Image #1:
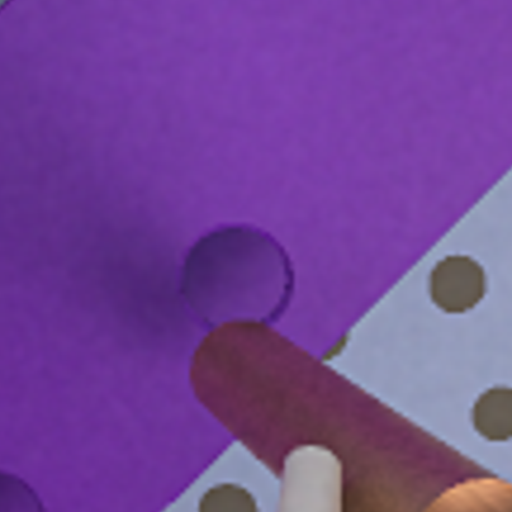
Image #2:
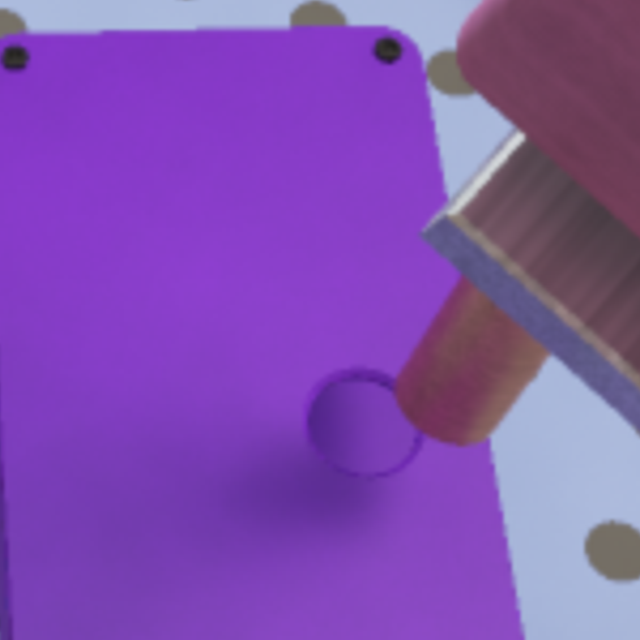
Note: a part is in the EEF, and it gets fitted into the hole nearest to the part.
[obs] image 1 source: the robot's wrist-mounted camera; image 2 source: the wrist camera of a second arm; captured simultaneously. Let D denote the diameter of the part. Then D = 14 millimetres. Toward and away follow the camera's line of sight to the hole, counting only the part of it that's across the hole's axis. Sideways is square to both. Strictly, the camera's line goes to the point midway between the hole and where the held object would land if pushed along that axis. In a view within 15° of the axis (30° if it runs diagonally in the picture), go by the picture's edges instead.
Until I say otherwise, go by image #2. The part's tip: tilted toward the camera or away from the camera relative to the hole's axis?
toward
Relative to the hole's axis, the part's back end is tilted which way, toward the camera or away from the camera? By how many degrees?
away, 14°
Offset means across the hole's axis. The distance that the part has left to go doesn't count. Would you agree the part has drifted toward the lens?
Yes
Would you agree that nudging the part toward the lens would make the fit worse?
Yes
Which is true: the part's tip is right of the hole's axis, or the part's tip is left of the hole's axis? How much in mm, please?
right, 8.1 mm
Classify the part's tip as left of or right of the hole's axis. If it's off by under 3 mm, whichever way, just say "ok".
right
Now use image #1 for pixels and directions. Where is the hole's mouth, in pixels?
[234, 280]
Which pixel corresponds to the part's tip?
[241, 370]
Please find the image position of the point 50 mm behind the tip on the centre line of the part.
[404, 499]
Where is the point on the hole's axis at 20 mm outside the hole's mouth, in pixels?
[245, 313]
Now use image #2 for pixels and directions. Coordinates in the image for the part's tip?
[446, 401]
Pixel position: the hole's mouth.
[363, 422]
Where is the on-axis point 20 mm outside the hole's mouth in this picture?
[400, 350]
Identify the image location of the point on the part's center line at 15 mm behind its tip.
[498, 325]
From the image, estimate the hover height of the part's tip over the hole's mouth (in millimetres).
17.5 mm
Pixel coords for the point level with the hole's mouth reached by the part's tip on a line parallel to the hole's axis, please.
[410, 461]
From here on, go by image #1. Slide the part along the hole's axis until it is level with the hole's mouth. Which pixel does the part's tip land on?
[232, 337]
